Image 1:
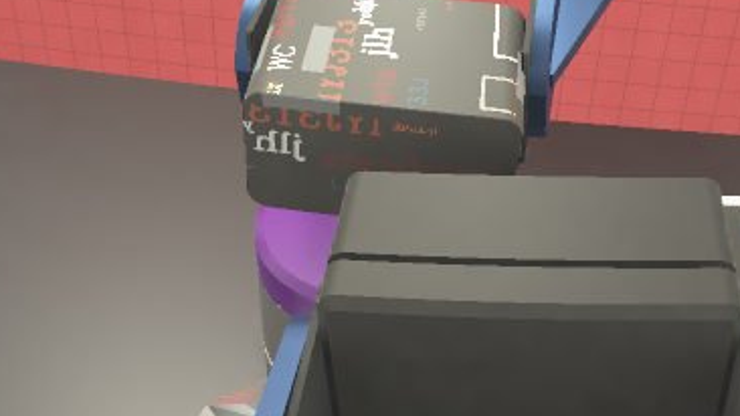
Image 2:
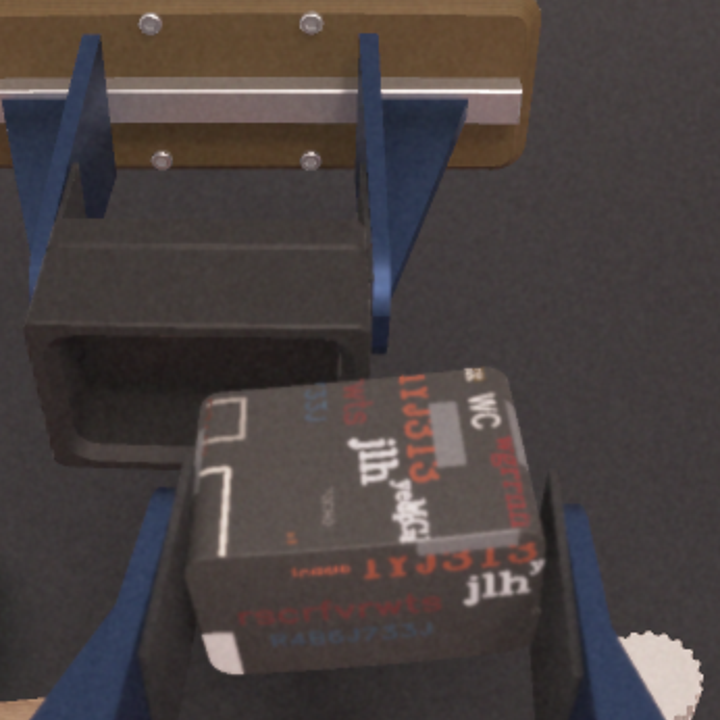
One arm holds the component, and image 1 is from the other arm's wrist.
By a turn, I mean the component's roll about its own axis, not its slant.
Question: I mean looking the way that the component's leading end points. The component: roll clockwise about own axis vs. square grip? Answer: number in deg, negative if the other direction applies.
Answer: -6

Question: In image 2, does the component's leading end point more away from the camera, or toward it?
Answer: Away

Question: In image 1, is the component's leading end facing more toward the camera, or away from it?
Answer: Toward

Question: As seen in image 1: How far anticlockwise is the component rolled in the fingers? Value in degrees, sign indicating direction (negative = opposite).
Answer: -6

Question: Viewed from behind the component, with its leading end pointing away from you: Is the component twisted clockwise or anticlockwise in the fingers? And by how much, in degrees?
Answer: Anticlockwise, 6°
